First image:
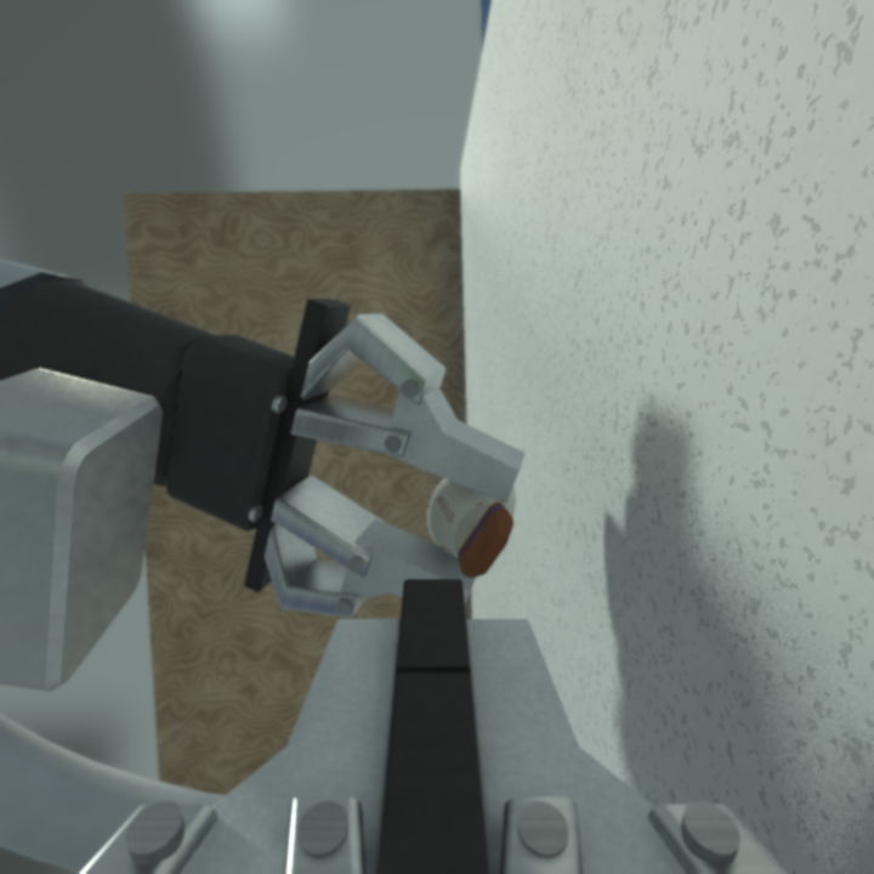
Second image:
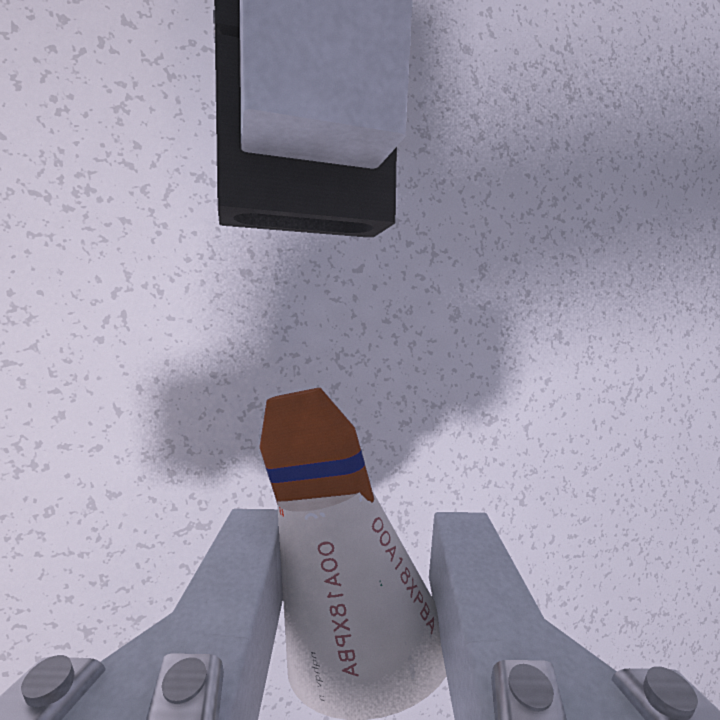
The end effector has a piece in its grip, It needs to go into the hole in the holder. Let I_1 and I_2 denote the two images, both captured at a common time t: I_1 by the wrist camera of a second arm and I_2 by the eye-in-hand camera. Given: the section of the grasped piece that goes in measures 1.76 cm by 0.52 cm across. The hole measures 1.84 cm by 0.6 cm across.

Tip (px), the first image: (491, 555)
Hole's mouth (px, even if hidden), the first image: (433, 634)
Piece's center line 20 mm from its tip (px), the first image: (481, 531)
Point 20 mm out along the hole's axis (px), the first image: (433, 566)
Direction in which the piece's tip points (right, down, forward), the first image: [0.01, 0.07, -1.00]
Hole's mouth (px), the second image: (306, 224)
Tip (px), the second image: (293, 394)
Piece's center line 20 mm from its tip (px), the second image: (325, 503)
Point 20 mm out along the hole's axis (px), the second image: (305, 374)
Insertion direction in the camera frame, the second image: [0.01, -1.00, -0.08]
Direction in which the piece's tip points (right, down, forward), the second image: [-0.26, -0.96, -0.15]
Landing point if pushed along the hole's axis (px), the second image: (293, 242)
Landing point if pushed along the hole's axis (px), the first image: (506, 635)
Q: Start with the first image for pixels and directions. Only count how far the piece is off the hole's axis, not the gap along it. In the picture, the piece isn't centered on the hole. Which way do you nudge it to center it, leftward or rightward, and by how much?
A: Leftward, 12.3 mm
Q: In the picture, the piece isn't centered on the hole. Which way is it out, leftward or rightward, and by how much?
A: Rightward, 12.3 mm
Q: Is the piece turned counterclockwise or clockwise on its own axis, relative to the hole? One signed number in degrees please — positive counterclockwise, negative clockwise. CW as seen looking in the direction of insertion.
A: +34
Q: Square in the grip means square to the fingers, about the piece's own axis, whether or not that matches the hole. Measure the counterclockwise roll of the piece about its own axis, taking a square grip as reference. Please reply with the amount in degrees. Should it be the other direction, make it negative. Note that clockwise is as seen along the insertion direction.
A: +16
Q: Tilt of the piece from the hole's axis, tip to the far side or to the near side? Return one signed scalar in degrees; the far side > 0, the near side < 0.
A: -16
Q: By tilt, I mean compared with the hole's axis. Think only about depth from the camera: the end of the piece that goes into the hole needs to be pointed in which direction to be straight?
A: Away from the camera
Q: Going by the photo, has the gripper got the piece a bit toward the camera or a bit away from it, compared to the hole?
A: A bit away from the camera, 1.4 mm.
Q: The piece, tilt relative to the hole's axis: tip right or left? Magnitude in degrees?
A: 2° right
